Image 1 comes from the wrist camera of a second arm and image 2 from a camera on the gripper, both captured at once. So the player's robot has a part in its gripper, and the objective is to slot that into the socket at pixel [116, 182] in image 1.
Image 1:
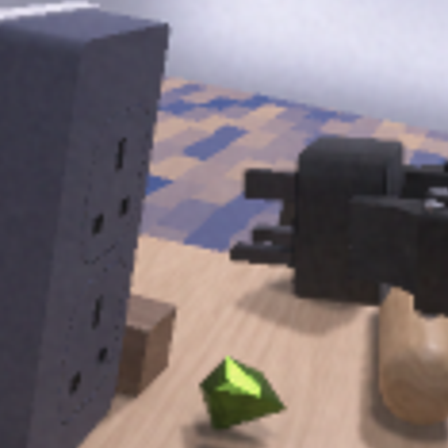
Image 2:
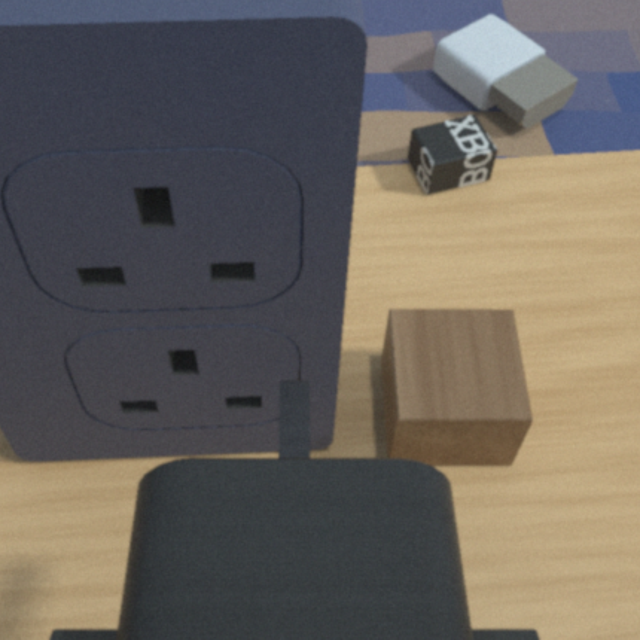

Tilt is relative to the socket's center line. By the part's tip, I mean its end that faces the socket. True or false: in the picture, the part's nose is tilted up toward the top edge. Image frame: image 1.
False

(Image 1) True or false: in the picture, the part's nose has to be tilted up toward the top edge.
True

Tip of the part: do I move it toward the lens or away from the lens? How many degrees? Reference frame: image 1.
Toward the lens, 4.8°

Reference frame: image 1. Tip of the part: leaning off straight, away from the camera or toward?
Away

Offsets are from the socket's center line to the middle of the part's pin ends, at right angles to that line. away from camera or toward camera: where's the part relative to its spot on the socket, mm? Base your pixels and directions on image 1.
away from camera, 20.6 mm

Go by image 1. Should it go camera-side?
Yes.

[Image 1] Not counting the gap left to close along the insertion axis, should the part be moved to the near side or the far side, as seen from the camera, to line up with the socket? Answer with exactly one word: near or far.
near
